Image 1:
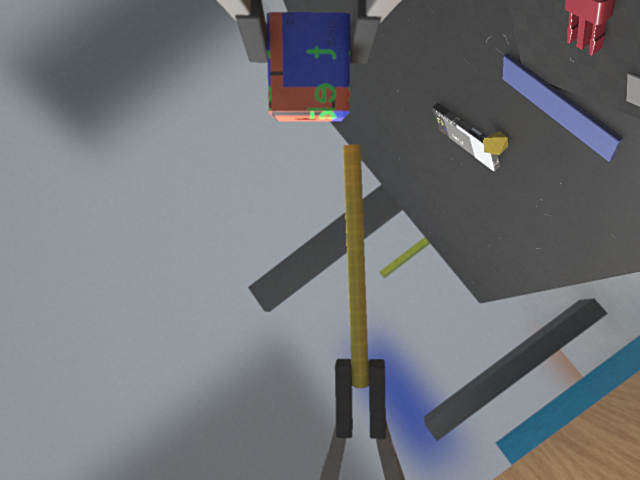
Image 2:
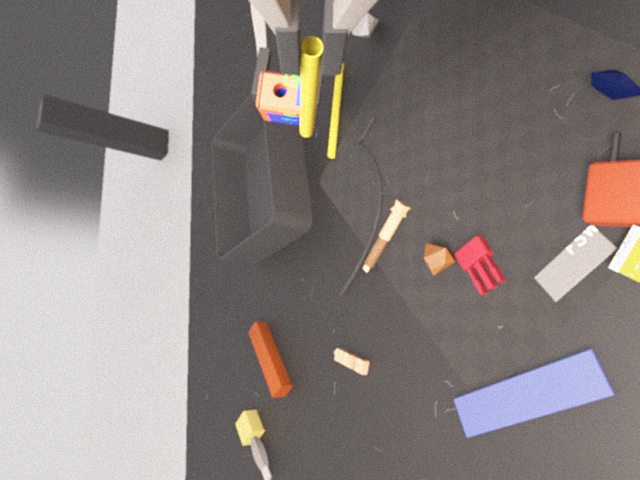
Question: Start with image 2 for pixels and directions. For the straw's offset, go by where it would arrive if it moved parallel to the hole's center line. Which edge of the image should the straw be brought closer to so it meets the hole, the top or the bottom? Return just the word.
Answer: top
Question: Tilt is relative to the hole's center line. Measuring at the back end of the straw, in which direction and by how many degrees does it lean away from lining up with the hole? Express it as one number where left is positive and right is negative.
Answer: -3°
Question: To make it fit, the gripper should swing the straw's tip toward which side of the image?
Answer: Right
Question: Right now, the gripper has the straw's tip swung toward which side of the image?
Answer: Left
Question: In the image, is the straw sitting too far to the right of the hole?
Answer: Yes
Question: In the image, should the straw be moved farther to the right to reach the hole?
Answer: No
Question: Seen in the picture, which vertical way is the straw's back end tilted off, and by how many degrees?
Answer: Up, 5°
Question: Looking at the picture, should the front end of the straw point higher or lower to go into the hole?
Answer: higher
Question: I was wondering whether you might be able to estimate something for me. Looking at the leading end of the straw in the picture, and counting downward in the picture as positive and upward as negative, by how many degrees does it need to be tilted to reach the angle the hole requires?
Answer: -5°
